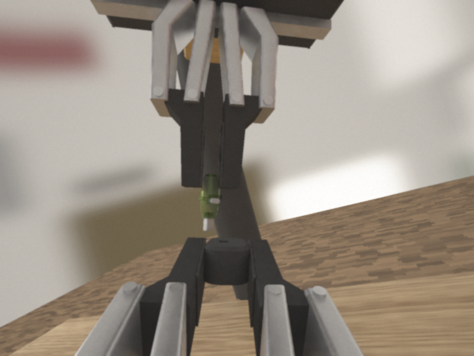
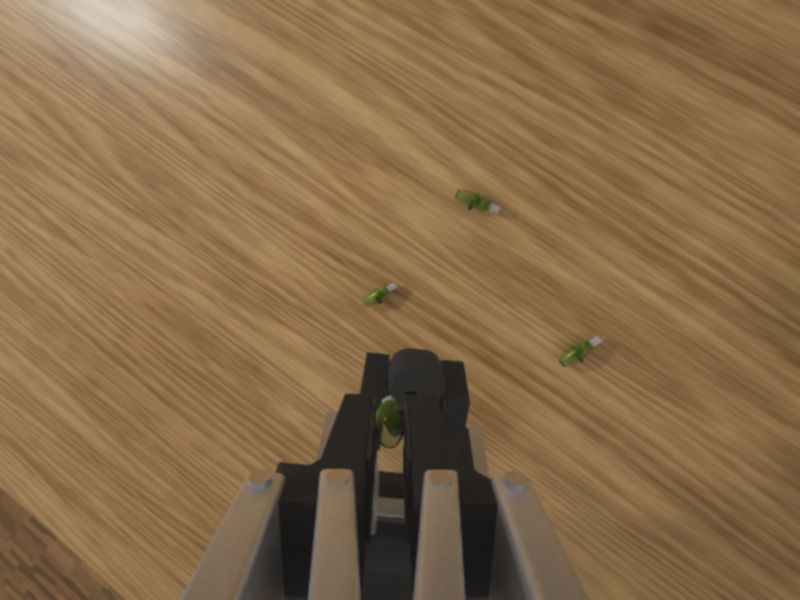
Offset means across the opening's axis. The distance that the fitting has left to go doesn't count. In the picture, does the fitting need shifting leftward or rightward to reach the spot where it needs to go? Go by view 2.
It needs shifting rightward.

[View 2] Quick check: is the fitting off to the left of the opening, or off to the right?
It's off to the left.

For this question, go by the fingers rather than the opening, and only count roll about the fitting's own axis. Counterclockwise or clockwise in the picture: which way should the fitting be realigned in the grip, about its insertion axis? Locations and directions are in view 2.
clockwise

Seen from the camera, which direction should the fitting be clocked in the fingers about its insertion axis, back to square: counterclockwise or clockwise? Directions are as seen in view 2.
clockwise

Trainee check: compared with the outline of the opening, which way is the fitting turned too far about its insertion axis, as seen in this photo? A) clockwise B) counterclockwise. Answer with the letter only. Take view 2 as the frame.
B

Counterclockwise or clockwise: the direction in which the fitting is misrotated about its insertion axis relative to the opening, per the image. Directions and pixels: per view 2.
counterclockwise

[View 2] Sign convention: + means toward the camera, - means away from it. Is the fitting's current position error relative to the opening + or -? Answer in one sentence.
The error is +.

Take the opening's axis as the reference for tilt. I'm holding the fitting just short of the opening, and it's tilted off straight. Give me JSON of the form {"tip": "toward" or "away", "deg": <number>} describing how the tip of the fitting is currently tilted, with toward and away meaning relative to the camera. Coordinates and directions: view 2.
{"tip": "away", "deg": 7}

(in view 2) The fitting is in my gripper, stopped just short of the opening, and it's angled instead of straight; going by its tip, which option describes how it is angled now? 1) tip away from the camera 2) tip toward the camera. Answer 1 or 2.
1

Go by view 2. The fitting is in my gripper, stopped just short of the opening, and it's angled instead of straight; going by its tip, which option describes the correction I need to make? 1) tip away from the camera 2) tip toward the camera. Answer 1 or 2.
2
